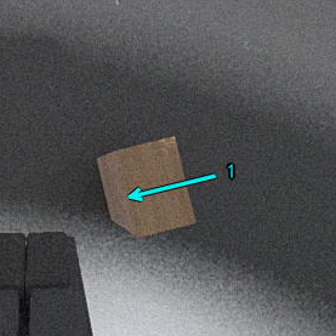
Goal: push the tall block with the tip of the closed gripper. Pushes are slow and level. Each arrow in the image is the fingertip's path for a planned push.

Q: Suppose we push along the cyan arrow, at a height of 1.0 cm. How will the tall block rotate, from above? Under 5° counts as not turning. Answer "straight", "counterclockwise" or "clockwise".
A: clockwise
